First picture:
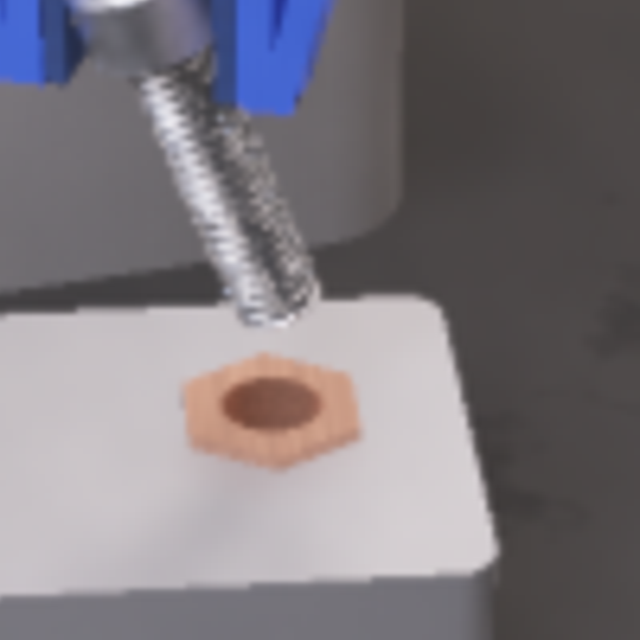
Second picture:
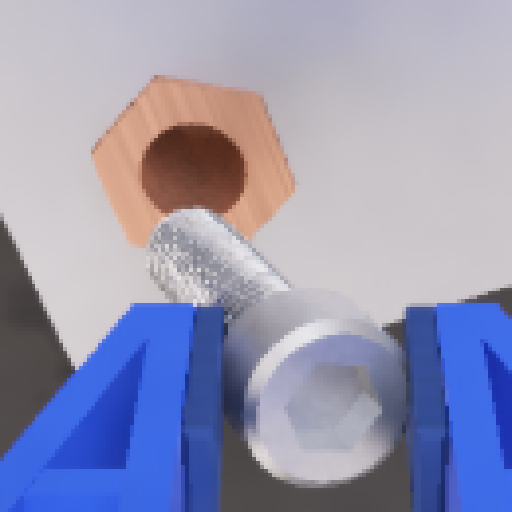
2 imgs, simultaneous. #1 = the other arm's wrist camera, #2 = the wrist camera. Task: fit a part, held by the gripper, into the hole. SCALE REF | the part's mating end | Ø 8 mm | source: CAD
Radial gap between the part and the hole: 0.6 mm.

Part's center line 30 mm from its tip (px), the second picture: x=306, y=378
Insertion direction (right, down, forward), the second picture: [0.00, -0.49, 0.87]
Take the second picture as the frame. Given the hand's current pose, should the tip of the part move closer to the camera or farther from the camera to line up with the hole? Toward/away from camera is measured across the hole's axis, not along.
Closer
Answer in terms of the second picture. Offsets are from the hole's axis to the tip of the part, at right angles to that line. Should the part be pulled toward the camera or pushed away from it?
pulled
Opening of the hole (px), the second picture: x=193, y=173
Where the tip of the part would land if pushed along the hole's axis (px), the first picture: x=280, y=384
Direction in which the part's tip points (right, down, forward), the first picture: [0.34, 0.69, 0.63]
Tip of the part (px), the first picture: x=280, y=305
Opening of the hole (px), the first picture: x=271, y=404
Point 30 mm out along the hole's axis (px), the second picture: x=171, y=336
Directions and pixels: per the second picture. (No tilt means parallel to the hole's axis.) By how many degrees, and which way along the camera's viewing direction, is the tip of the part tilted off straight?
10° away from the camera
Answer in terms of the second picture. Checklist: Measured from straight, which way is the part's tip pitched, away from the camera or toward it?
The tip is pitched 10° away from the camera.
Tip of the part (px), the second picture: x=190, y=250
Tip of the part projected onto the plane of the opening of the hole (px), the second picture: x=195, y=210
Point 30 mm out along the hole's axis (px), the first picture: x=268, y=99
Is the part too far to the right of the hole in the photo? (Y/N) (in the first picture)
Y
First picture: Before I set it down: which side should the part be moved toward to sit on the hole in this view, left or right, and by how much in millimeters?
Left, 0.8 millimeters
